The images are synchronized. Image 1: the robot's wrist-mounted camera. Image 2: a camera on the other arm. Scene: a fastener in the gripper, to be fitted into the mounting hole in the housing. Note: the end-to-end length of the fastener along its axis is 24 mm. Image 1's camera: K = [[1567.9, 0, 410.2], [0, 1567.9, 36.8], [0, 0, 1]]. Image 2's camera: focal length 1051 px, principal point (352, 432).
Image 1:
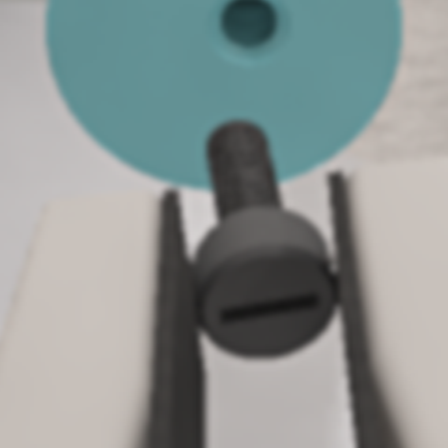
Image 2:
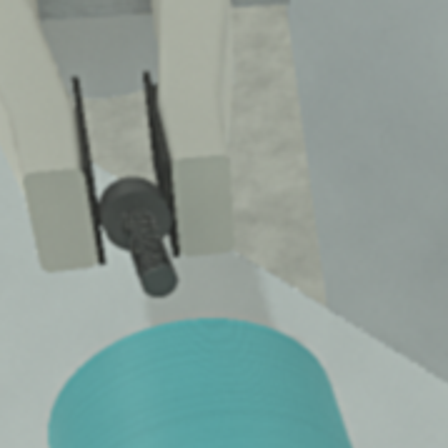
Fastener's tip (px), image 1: (236, 145)
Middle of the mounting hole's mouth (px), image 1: (249, 26)
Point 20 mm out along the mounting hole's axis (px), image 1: (253, 106)
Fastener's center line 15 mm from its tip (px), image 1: (255, 239)
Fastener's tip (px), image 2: (160, 283)
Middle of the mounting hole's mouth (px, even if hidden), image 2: (175, 420)
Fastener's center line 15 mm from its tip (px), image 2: (141, 233)
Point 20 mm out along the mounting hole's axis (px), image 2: (157, 325)
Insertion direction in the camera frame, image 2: [0.25, 0.72, -0.65]
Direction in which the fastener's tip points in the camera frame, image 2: [0.33, 0.64, -0.69]
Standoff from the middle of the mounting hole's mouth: 28.9 mm
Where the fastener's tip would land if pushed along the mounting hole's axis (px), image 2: (187, 416)
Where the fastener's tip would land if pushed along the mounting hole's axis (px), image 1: (233, 23)
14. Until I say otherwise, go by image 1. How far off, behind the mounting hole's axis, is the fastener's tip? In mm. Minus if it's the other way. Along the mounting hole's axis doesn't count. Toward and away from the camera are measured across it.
-0.5
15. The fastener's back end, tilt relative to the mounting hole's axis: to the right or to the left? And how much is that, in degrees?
5° right
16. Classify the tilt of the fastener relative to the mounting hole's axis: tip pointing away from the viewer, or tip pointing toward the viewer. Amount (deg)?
5° toward
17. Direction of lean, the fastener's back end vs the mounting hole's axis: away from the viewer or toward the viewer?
Away
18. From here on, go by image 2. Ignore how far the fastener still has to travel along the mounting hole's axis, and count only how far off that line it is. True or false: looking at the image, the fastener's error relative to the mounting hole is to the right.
True
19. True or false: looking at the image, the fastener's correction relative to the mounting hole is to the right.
False
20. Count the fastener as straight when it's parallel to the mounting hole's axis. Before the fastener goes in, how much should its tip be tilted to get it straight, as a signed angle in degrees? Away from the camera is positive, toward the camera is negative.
+5°
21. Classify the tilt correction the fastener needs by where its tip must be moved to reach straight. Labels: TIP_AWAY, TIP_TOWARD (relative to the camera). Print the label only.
TIP_AWAY
